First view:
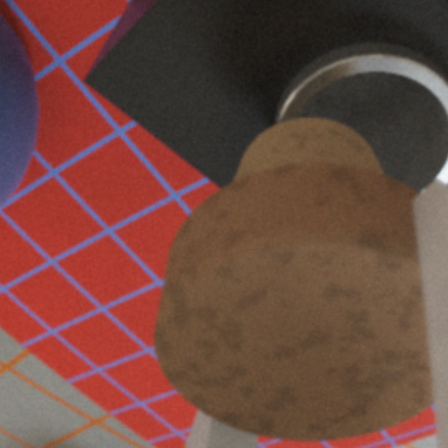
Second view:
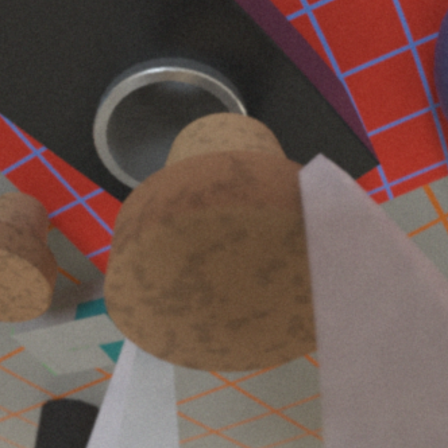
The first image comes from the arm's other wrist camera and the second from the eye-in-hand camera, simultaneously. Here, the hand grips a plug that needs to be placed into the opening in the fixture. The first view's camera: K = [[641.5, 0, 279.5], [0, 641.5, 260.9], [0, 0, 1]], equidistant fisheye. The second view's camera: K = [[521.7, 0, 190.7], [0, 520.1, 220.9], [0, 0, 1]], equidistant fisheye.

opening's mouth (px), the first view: [372, 144]
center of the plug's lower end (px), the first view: [309, 177]
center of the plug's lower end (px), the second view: [225, 160]
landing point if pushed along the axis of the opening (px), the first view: [307, 147]
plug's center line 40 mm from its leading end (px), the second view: [234, 305]
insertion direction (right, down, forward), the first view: [0.01, -0.68, 0.73]
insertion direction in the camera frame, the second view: [0.01, -0.68, 0.73]
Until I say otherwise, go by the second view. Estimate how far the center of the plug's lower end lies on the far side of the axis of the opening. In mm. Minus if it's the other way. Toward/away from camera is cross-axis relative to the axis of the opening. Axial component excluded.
-0.8
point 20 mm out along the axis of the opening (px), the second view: [167, 192]
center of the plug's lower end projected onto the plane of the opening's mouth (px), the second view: [223, 136]
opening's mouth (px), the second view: [171, 139]
